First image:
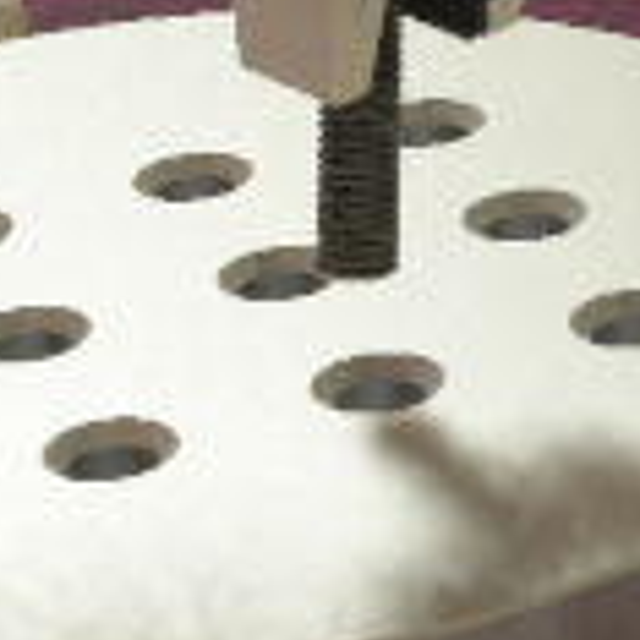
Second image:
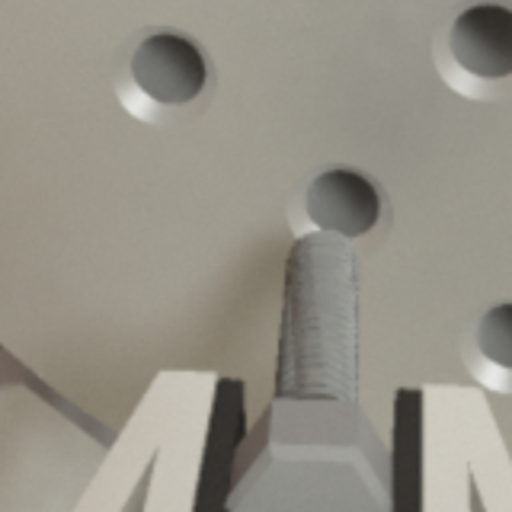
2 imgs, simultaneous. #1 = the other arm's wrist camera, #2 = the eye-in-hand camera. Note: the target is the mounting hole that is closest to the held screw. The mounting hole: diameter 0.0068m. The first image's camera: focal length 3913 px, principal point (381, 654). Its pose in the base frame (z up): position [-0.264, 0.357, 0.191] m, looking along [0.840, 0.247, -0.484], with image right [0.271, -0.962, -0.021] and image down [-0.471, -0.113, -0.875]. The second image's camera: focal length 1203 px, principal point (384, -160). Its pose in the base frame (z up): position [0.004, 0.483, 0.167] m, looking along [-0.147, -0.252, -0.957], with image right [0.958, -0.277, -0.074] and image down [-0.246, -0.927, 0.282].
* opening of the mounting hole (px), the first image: (378, 382)
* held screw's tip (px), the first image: (356, 269)
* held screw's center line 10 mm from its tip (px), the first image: (359, 129)
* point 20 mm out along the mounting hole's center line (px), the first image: (351, 118)
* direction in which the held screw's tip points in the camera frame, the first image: [-0.02, 0.91, 0.41]
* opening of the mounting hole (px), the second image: (339, 212)
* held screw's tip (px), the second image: (323, 259)
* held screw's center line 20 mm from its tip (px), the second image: (313, 444)
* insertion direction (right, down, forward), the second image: [0.13, -0.24, 0.96]
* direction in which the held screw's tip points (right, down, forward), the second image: [-0.02, -0.27, 0.96]
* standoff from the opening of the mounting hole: 8.6 mm
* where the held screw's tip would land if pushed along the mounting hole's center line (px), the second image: (340, 204)
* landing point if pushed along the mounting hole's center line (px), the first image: (368, 379)
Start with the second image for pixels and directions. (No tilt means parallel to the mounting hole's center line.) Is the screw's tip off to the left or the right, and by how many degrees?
The left, 9°
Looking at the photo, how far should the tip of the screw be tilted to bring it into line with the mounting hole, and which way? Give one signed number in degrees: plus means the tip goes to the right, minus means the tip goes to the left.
9°
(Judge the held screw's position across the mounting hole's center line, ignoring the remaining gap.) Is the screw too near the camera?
Yes
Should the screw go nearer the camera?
No
